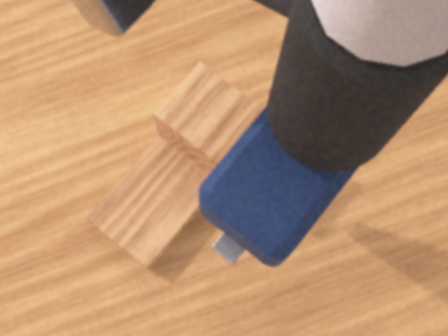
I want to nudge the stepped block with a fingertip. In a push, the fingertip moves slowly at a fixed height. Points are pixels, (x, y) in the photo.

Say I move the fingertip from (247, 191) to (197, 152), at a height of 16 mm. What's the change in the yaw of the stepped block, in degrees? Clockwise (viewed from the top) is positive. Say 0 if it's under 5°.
0
